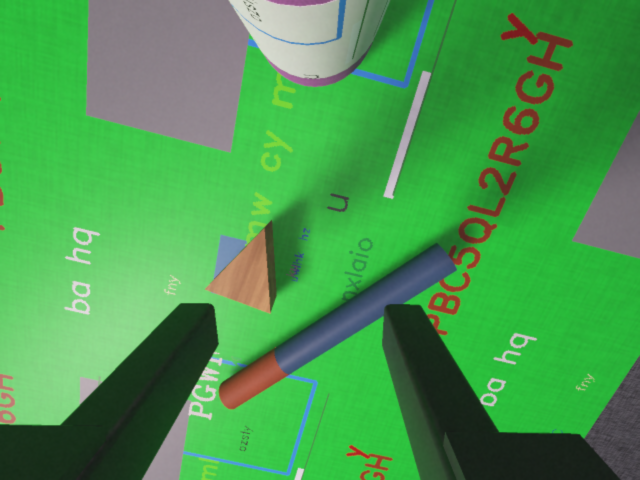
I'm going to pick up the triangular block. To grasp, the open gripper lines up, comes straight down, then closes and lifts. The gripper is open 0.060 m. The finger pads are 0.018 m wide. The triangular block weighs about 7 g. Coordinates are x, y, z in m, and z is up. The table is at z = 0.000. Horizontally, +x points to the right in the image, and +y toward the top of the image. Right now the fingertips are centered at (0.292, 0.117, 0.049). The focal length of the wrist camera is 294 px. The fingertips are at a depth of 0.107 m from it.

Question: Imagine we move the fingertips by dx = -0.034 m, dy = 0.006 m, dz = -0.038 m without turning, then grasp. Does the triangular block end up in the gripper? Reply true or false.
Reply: true

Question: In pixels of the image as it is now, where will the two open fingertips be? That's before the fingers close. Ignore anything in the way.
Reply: (174, 269) and (297, 269)
